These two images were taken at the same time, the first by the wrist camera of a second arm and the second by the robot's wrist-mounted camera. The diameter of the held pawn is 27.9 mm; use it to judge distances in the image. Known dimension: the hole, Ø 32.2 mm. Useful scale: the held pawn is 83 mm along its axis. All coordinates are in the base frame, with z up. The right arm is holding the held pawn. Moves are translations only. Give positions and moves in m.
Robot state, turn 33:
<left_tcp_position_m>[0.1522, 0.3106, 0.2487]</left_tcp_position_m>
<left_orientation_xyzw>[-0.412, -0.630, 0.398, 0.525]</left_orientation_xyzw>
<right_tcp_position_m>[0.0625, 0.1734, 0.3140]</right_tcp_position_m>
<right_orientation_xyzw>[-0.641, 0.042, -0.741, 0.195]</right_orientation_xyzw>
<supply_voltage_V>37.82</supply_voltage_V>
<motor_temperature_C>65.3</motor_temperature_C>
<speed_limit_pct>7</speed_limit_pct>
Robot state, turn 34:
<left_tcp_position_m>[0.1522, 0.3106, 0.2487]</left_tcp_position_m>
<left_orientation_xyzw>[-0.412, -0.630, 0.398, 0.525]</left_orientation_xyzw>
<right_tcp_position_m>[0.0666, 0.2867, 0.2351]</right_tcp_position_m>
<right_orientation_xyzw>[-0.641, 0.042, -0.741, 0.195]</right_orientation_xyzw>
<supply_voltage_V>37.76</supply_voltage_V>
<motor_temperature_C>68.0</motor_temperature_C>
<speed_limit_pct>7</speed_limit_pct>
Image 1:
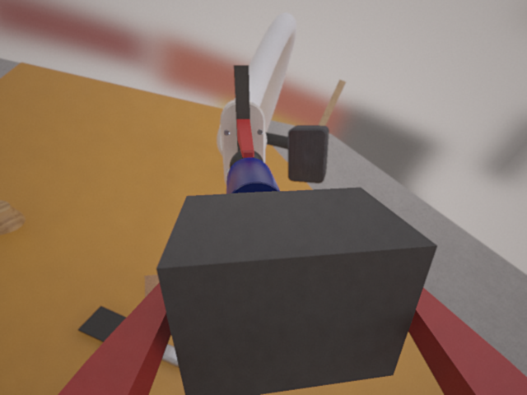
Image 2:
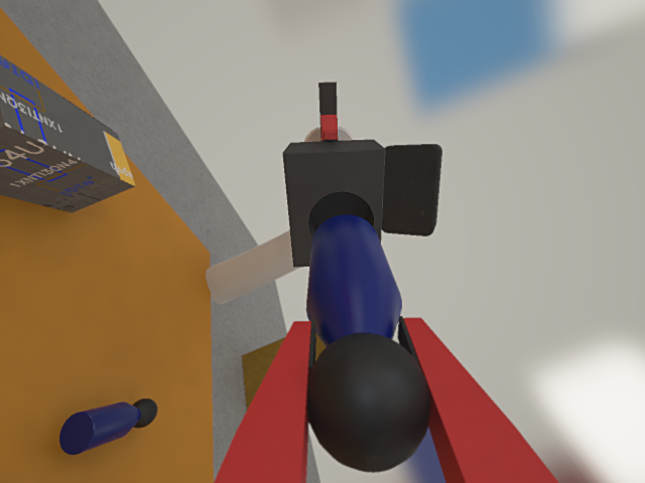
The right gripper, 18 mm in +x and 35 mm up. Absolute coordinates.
[0.0846, 0.2867, 0.2701]

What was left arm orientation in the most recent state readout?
[-0.412, -0.630, 0.398, 0.525]

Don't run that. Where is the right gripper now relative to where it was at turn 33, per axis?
[0.0041, 0.1133, -0.0789]

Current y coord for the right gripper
0.2867 m
